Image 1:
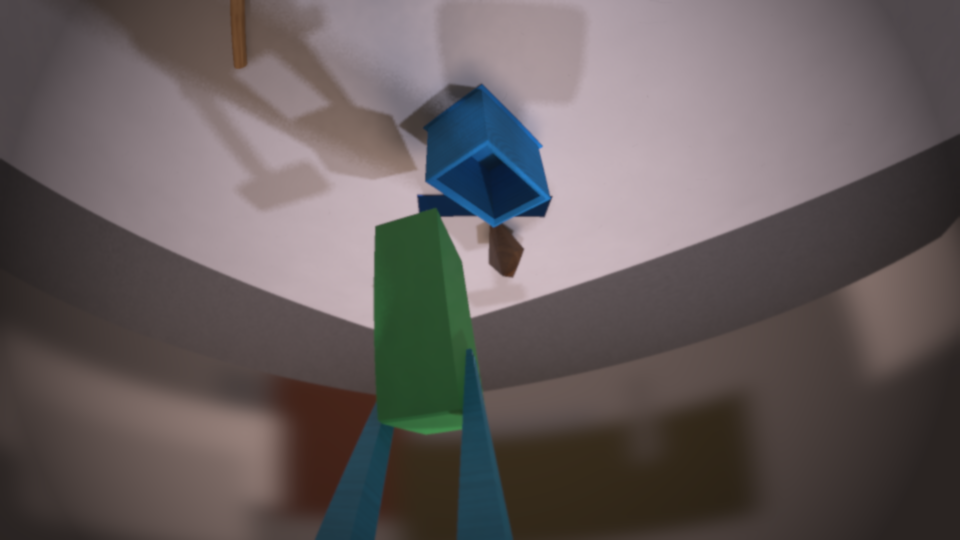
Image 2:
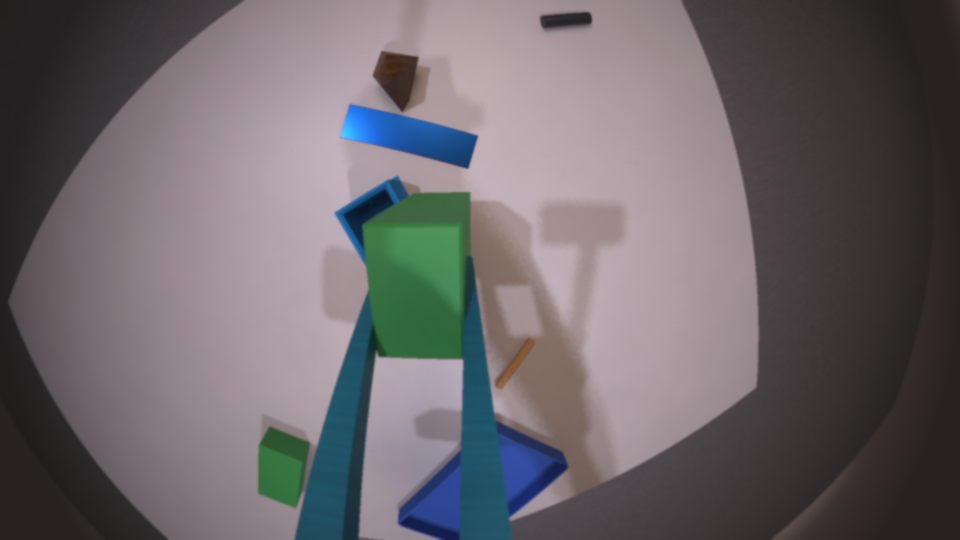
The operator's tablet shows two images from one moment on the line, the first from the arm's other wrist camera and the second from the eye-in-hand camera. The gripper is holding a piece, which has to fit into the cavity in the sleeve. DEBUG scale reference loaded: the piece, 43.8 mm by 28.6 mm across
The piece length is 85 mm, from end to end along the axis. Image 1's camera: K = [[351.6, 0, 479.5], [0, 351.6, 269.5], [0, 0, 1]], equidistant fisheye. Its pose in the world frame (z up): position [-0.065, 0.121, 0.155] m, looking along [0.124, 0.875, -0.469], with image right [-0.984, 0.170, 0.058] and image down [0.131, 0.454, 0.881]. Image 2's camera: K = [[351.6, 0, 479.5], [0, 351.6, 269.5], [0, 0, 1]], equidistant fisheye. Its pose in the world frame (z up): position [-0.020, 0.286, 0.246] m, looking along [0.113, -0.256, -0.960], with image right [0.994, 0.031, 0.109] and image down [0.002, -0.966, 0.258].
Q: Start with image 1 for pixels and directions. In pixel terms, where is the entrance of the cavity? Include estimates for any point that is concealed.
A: [491, 190]
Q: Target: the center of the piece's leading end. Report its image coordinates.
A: [421, 243]
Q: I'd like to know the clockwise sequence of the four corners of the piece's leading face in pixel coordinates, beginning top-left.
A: [378, 225], [434, 208], [459, 259], [412, 271]
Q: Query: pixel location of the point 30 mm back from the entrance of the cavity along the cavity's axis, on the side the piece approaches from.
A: [496, 241]
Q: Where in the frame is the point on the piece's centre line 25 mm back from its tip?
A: [425, 288]
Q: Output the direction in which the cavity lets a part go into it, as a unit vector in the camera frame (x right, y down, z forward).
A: [-0.06, -0.88, 0.47]
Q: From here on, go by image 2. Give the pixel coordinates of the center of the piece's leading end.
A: [443, 233]
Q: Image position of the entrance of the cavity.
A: [382, 235]
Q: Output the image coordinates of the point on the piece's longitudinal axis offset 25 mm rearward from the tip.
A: [437, 246]
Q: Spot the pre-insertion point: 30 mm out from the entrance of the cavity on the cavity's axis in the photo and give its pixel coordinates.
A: [372, 244]
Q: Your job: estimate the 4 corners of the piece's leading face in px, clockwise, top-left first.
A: [416, 194], [468, 193], [469, 271], [420, 271]
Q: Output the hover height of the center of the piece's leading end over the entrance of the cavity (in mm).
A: 22.3
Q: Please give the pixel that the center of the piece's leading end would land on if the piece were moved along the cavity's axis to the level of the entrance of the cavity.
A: [443, 227]
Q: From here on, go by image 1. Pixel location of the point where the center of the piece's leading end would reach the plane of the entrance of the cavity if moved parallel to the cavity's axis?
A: [423, 207]
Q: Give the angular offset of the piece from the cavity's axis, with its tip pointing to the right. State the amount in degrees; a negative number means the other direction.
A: -5.2
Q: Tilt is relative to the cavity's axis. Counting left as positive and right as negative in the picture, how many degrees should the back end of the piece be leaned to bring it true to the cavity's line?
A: 5.2°
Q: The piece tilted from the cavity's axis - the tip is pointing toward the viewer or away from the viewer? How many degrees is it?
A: 4.9° away
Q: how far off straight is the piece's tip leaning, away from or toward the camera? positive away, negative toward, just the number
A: +4.9°
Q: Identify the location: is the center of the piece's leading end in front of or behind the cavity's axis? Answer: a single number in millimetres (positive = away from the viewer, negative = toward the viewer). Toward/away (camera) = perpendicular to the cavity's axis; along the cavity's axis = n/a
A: 11.7
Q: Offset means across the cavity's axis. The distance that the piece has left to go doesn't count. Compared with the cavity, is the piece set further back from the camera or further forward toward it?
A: Further back
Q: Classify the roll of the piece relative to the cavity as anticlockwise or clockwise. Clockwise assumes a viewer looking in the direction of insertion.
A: clockwise
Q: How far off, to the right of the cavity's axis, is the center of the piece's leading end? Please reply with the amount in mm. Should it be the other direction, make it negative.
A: -34.2
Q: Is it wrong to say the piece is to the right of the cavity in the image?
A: Yes
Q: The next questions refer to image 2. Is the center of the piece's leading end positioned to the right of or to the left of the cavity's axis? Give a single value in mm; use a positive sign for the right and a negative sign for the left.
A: 36.0
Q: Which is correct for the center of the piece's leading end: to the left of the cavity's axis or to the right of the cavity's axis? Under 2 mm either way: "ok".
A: right
